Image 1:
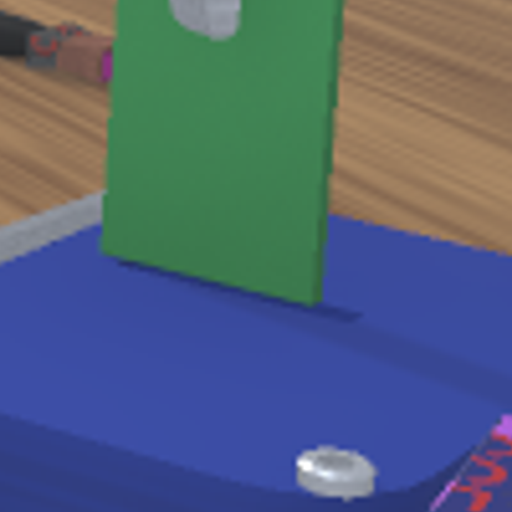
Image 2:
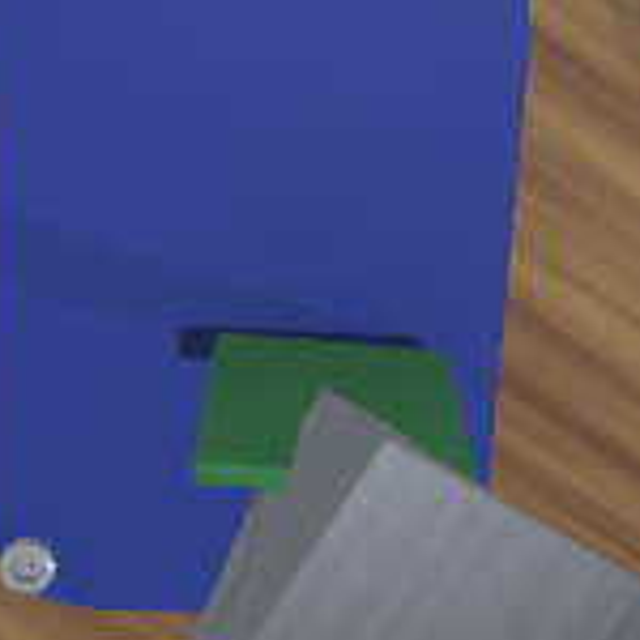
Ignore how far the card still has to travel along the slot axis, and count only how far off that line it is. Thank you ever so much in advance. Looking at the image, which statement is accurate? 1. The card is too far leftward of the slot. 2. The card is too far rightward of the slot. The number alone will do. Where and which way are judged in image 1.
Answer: 1
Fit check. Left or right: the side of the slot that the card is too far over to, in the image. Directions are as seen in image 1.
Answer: Left
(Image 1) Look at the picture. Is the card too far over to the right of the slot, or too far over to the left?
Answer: left
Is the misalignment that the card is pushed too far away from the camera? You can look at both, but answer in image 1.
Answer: Yes
